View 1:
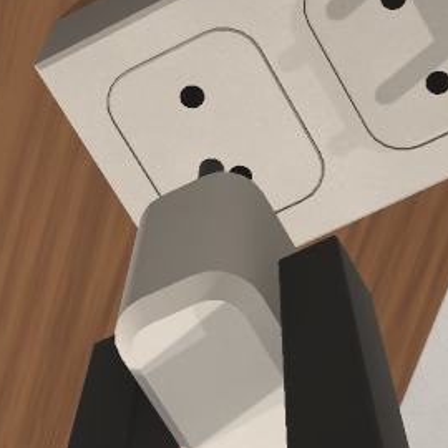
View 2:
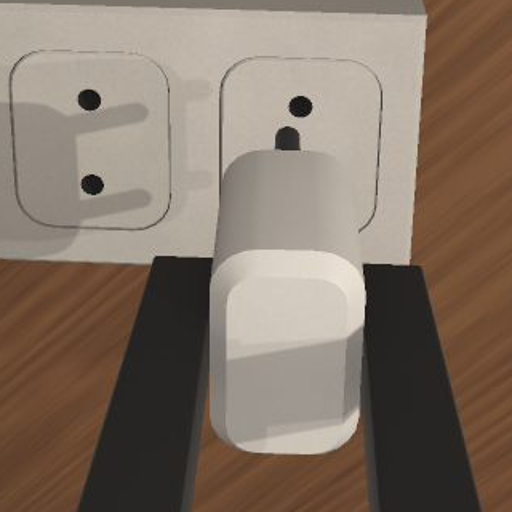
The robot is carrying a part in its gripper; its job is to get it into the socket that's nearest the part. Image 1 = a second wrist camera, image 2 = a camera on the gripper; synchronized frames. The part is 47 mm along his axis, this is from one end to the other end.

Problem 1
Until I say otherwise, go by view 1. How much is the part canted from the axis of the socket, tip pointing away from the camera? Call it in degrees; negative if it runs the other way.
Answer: 0
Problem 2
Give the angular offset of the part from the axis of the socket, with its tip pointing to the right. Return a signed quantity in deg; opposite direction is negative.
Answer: +1
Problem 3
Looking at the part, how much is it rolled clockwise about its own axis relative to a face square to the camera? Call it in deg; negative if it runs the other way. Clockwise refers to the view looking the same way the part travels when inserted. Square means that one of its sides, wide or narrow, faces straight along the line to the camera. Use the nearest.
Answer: -31
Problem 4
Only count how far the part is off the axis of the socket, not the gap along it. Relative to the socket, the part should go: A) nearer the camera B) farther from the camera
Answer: A
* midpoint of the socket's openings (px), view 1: (216, 137)
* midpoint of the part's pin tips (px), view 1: (238, 212)
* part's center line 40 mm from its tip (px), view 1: (229, 363)
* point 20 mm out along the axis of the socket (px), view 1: (212, 189)
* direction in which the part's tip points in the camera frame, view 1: [0.06, -0.30, 0.95]
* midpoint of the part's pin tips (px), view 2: (286, 183)
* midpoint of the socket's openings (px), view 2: (299, 150)
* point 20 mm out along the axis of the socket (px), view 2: (298, 203)
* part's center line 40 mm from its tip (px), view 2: (285, 332)
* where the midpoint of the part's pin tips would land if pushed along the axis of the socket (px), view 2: (288, 126)
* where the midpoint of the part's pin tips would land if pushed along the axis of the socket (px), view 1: (239, 153)
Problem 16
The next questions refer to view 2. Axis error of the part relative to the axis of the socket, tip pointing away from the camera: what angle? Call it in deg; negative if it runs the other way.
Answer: -1
